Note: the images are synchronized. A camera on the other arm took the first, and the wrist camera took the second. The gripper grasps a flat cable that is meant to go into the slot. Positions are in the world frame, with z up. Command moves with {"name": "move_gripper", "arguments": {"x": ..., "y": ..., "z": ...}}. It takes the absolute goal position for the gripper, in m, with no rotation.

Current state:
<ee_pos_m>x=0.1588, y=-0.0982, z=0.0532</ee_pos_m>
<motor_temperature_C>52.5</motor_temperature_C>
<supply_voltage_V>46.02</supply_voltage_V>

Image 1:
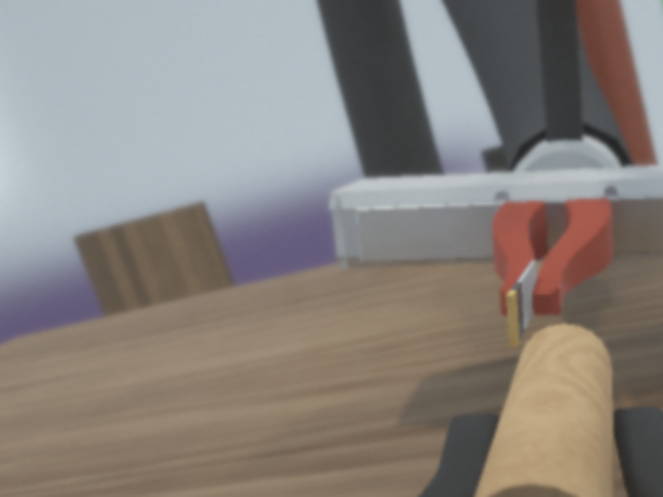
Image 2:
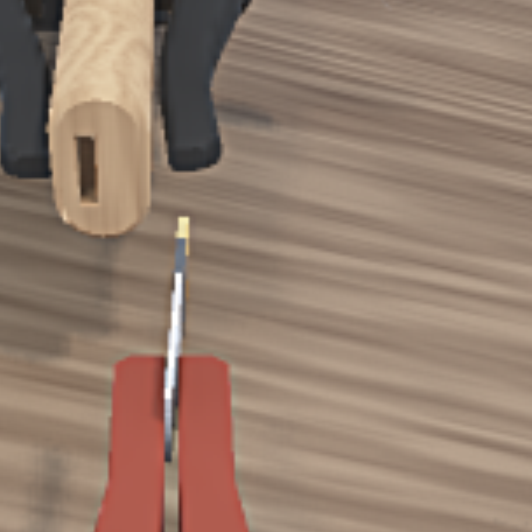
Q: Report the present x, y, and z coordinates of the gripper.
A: x=0.1588, y=-0.0982, z=0.0532
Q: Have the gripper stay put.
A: {"name": "move_gripper", "arguments": {"x": 0.1588, "y": -0.0982, "z": 0.0532}}
